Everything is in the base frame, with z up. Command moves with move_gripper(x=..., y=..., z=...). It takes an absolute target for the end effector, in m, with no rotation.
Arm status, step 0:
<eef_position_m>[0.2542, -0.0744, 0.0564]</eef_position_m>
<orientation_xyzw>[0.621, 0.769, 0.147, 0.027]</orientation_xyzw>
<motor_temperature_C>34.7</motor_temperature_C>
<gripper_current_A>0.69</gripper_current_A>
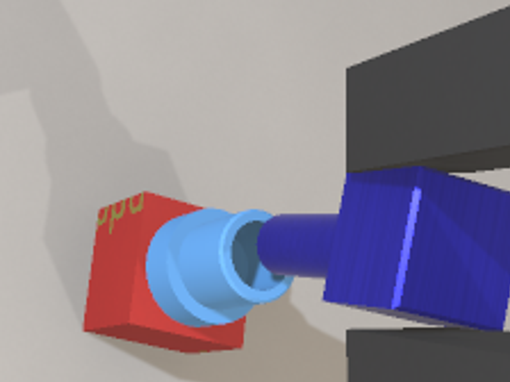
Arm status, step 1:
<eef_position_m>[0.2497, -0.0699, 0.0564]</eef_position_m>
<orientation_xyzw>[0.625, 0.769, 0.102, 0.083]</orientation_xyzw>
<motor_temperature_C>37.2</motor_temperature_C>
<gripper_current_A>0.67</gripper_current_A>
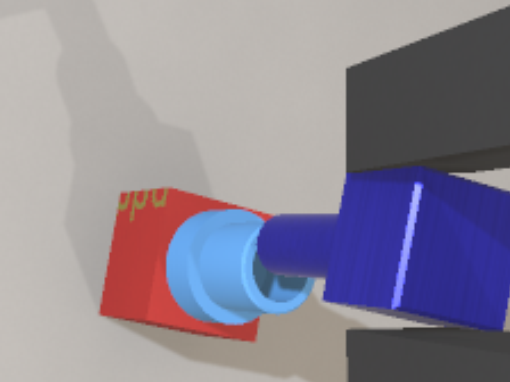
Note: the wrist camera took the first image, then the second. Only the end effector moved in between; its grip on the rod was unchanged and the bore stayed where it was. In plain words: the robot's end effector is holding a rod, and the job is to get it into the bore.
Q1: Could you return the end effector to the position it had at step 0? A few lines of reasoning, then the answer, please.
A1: Now at [0.2497, -0.0699, 0.0564]
Move by [0.0045, -0.0045, 0.0000]
x: 0.2497 + 0.0045 = 0.2542
y: -0.0699 - 0.0045 = -0.0744
z: 0.0564 + 0.0000 = 0.0564
So: move_gripper(x=0.2542, y=-0.0744, z=0.0564)
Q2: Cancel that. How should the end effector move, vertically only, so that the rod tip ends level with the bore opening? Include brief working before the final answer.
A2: Now at [0.2497, -0.0699, 0.0564]
Move by [0.0000, 0.0000, -0.0004]
x: 0.2497 + 0.0000 = 0.2497
y: -0.0699 + 0.0000 = -0.0699
z: 0.0564 - 0.0004 = 0.0560
So: move_gripper(x=0.2497, y=-0.0699, z=0.0560)
